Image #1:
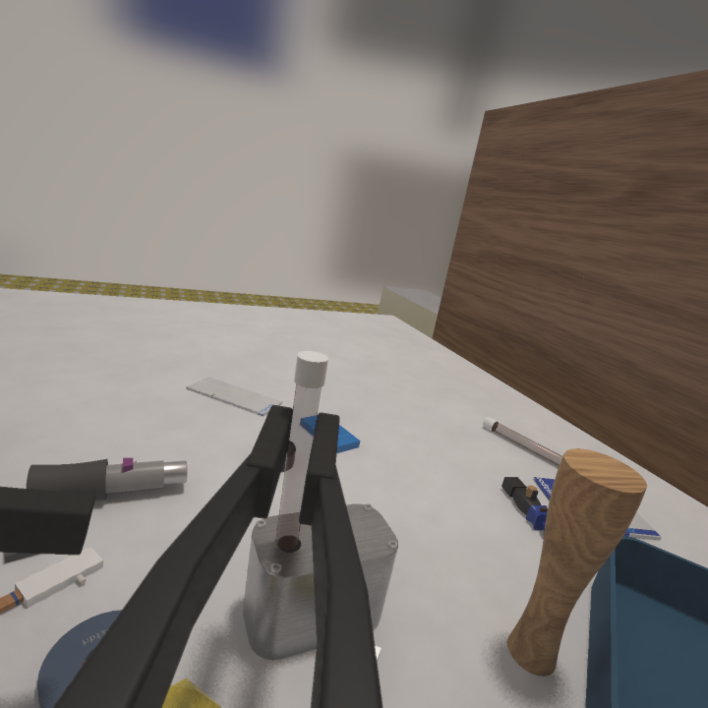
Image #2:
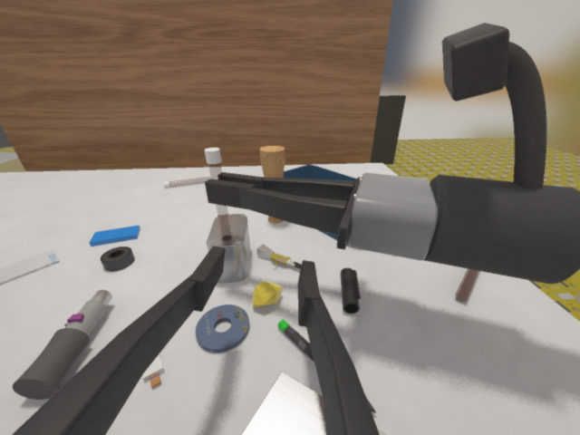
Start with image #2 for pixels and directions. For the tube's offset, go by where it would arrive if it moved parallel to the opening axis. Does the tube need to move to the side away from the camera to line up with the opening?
Yes

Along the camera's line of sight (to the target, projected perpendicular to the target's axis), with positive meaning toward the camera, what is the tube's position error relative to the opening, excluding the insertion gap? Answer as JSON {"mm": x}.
{"mm": 2}
